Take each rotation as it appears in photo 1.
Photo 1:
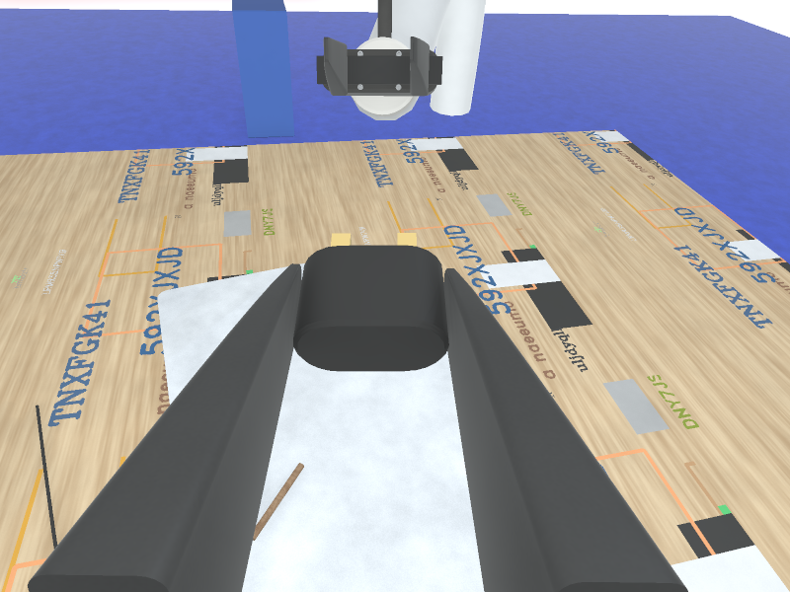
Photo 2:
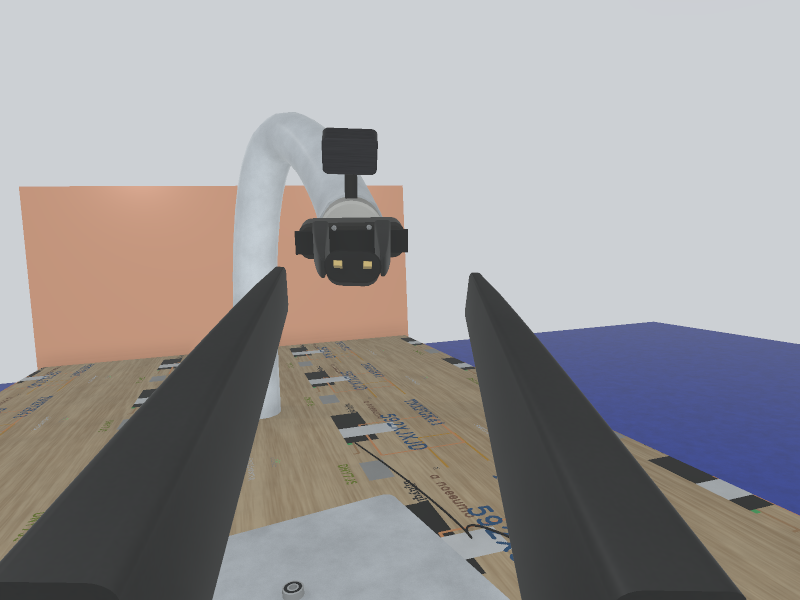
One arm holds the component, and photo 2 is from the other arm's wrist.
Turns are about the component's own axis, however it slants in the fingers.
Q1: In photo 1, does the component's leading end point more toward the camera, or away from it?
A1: Away

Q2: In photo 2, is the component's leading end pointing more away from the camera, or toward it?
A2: Toward

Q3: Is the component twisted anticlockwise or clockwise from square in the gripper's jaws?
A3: Anticlockwise

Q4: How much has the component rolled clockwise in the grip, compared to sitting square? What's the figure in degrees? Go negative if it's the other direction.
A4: -3
